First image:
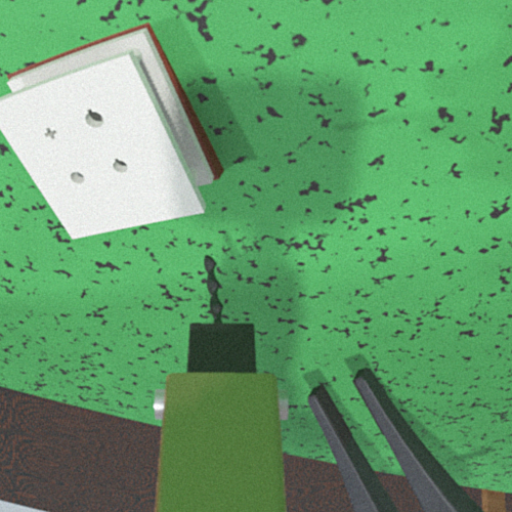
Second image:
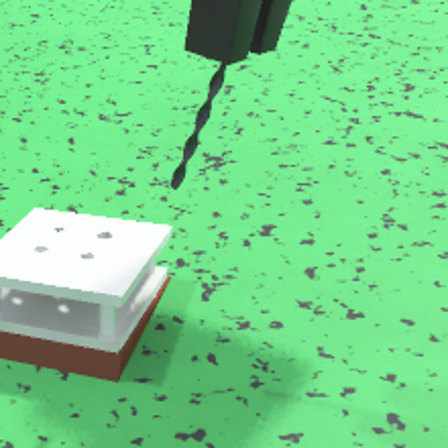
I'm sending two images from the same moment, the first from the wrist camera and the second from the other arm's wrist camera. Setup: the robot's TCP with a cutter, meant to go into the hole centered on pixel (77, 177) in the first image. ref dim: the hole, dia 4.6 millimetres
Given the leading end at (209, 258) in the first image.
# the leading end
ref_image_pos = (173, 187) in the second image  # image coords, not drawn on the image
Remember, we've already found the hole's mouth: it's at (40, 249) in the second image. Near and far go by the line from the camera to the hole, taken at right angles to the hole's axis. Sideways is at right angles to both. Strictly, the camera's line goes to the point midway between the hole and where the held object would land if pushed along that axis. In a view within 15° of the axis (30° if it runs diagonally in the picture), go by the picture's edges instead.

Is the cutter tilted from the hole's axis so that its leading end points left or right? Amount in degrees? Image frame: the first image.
Left, 10.6°
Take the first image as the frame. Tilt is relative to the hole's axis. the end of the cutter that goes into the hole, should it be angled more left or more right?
right
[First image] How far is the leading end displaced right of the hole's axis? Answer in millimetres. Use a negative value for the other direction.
41.6
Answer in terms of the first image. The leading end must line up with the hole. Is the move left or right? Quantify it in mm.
Left, 41.6 mm
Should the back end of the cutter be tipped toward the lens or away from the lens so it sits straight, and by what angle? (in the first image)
Away from the lens, 12.2°
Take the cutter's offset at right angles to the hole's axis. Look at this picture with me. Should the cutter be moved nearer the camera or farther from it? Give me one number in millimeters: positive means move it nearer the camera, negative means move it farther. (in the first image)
-16.8 mm
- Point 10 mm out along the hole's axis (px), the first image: (66, 198)
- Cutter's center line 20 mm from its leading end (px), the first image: (217, 312)
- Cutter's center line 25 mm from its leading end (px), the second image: (213, 90)
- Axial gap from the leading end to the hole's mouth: 29.2 mm
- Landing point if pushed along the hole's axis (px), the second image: (163, 290)
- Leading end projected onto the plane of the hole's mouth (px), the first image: (226, 187)
